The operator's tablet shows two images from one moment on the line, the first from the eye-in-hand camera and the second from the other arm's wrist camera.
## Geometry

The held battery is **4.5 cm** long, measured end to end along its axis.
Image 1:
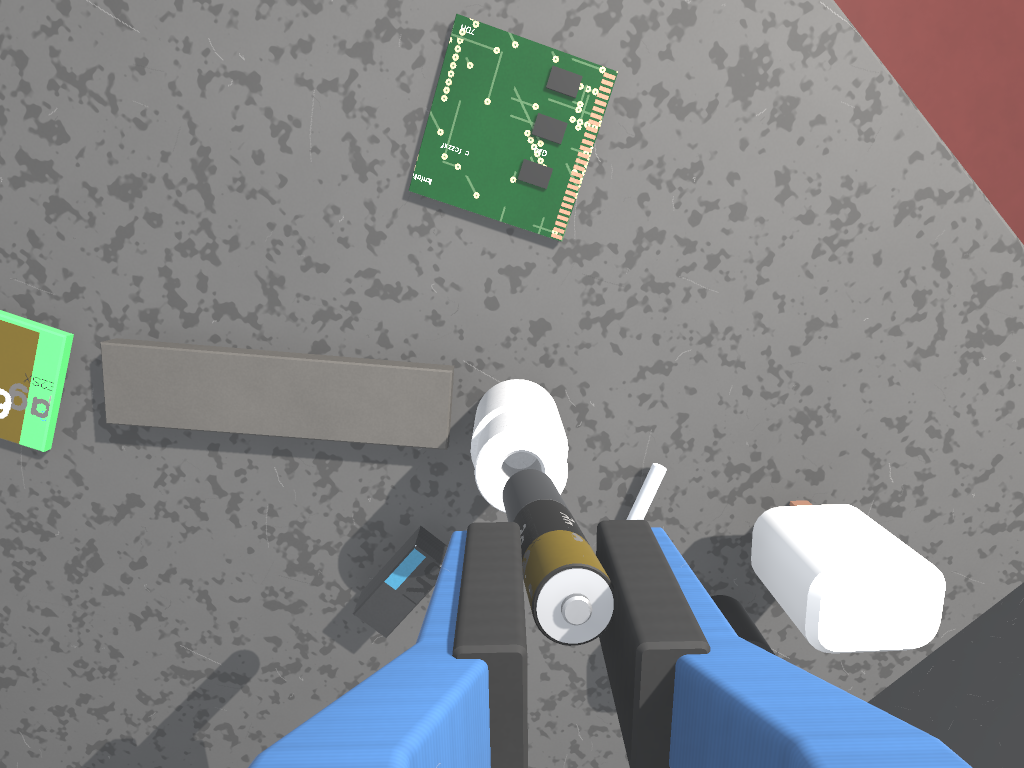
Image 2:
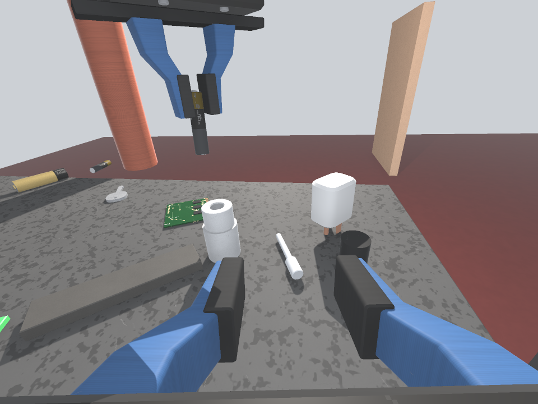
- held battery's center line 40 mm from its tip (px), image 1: (568,590)
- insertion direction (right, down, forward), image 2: [0.04, 0.89, 0.46]
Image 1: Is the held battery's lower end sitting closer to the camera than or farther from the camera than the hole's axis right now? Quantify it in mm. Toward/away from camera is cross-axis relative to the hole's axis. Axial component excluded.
closer, 12.0 mm
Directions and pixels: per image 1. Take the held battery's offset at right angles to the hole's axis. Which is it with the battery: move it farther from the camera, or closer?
Move it farther from the camera, 12.0 mm.
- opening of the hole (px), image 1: (521,472)
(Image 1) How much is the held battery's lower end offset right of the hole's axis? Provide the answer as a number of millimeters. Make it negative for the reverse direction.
1.3
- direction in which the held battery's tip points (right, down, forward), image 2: [0.04, 0.94, 0.33]
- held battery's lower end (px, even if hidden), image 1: (529,494)
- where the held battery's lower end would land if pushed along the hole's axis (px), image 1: (522,429)
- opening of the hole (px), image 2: (216,205)
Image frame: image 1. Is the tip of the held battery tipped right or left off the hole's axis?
left
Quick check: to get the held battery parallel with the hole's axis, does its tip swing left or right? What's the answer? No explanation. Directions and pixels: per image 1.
right
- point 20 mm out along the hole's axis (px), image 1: (523,505)
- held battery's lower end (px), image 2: (202,153)
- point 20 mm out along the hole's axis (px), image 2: (212,183)
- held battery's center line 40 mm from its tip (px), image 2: (194,98)
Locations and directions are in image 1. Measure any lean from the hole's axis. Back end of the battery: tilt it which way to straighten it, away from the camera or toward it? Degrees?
Away from the camera, 6°
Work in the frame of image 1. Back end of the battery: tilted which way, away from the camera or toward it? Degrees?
Toward the camera, 6°
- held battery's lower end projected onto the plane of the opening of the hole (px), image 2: (211,200)
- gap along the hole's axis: 41.1 mm
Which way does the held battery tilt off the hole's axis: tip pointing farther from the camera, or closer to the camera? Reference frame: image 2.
closer
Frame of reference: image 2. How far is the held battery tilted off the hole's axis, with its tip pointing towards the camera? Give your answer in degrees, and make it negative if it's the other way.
8
